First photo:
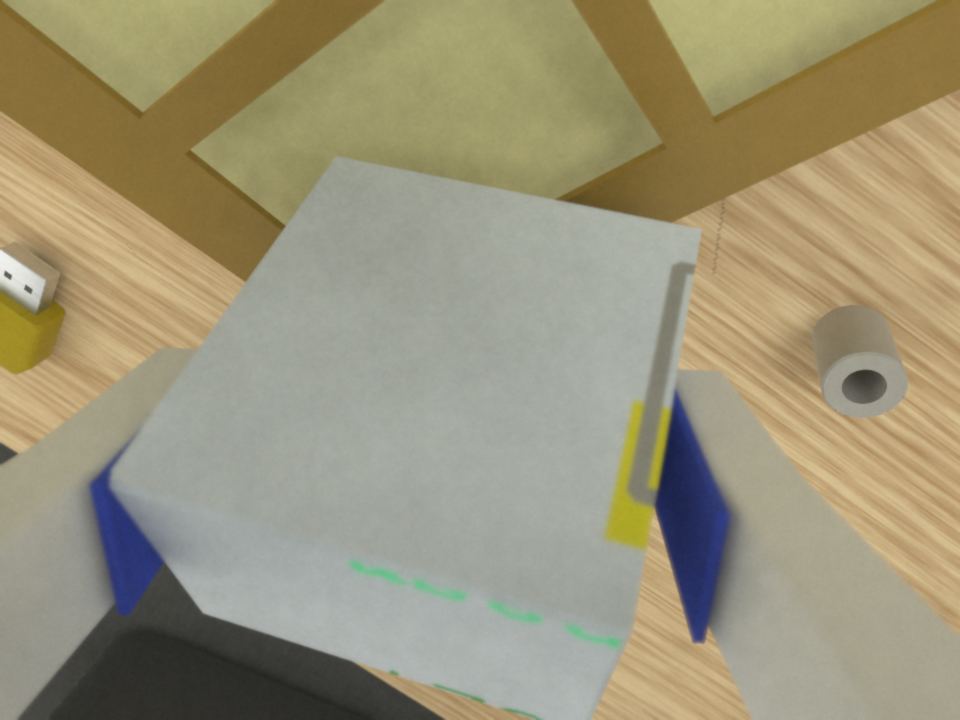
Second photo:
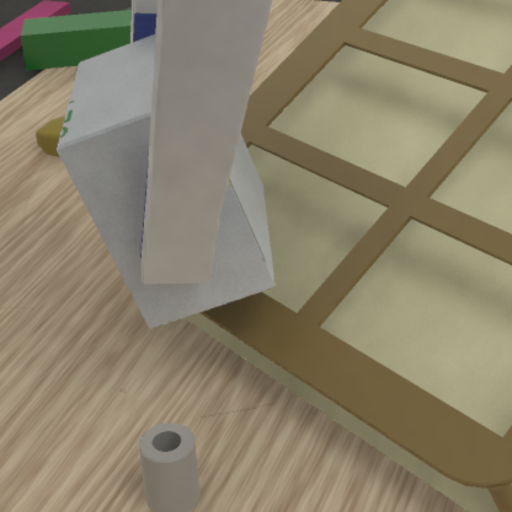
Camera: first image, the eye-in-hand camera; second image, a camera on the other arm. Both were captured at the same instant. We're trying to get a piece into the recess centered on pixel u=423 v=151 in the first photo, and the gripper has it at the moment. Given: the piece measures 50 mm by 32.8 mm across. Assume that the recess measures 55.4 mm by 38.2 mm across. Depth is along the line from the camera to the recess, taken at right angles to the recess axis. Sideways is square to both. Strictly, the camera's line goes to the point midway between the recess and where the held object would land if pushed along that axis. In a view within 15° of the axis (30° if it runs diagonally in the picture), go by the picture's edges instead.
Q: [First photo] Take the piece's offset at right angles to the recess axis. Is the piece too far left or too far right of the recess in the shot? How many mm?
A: Right, 12.8 mm
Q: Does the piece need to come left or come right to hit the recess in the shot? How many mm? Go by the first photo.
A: Left, 12.8 mm
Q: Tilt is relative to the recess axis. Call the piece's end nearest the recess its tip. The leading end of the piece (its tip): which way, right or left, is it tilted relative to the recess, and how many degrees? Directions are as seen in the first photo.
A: Right, 16°
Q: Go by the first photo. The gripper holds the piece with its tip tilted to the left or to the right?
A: The tip is tilted to the right.
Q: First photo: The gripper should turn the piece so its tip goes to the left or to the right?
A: So the tip goes to the left.
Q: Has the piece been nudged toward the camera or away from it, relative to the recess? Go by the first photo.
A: Away from it
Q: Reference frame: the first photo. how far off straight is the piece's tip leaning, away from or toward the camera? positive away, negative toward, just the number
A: +2°
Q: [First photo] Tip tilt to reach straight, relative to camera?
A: 2° toward the camera.
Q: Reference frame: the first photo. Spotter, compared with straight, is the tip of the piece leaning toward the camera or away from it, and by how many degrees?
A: Away from the camera, 2°
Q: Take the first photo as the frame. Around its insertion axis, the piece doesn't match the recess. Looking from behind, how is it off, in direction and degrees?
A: Clockwise by 36°
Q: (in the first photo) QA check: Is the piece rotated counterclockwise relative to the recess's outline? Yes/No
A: No
